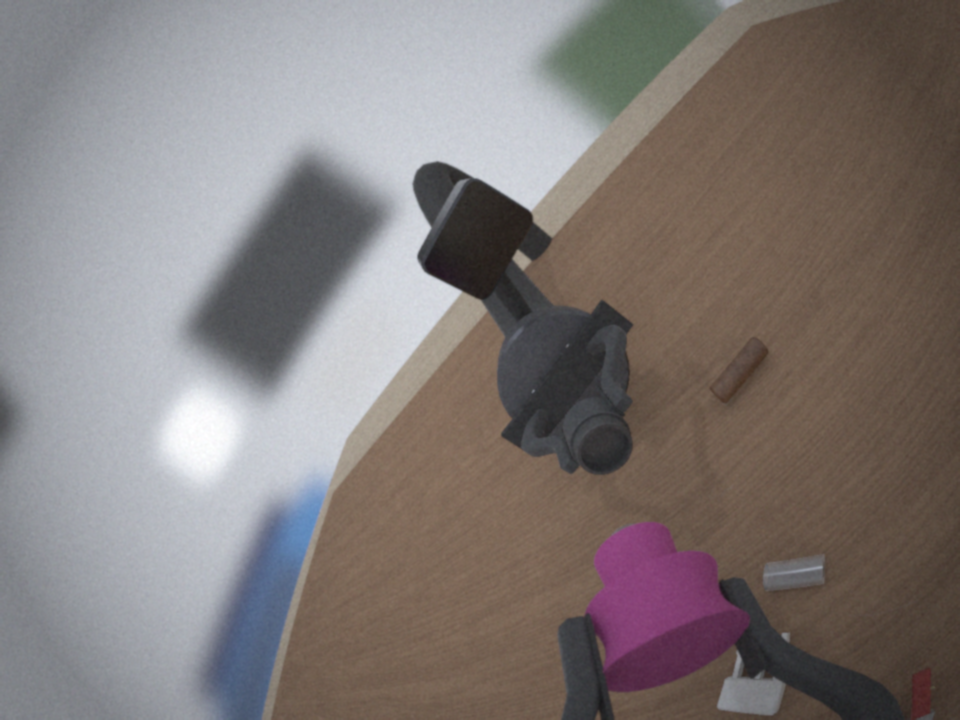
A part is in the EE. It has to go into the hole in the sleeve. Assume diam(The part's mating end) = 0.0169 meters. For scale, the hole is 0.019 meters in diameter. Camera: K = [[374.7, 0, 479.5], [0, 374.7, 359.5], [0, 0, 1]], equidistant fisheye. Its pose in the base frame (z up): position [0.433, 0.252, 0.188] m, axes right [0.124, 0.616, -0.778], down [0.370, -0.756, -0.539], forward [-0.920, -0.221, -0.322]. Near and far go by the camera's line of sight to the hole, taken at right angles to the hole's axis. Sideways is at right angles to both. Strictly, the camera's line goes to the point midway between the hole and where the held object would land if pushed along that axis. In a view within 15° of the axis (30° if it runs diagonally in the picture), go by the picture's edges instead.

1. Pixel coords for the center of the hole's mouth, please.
(605, 450)
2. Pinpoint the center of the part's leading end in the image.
(627, 536)
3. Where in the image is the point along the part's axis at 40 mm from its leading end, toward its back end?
(675, 653)
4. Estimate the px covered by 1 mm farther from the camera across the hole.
2.2
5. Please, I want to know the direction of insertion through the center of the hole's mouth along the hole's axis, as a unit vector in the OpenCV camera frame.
[0.06, -0.24, 0.97]
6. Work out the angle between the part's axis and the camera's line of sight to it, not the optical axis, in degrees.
51°
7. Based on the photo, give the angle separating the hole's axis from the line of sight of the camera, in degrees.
32°
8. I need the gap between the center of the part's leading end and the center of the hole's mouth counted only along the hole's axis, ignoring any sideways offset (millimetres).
40.9 mm
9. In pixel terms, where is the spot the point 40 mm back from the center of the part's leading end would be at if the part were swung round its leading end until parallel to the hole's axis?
(670, 647)
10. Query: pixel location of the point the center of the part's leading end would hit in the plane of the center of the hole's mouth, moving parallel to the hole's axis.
(597, 468)
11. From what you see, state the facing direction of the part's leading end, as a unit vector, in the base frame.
[-0.99, 0.03, -0.13]
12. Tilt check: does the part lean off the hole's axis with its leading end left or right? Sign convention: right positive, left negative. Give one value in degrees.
-1
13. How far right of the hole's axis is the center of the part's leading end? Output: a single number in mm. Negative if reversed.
-5.7
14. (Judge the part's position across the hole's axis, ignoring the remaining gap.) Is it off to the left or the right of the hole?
left
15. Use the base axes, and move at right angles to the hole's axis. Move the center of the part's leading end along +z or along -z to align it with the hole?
+z
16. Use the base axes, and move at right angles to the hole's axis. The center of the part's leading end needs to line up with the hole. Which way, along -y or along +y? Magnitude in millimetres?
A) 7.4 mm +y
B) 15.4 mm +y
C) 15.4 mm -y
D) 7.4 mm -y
A
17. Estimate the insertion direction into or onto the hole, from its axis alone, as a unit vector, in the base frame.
[-0.97, 0.00, -0.23]
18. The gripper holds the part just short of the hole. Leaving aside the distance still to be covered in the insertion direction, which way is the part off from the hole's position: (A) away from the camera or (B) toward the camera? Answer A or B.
A
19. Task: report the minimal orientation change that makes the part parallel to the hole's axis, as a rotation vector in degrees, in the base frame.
[0, -6, 2]
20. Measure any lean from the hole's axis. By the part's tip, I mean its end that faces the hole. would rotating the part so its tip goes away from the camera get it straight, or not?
yes
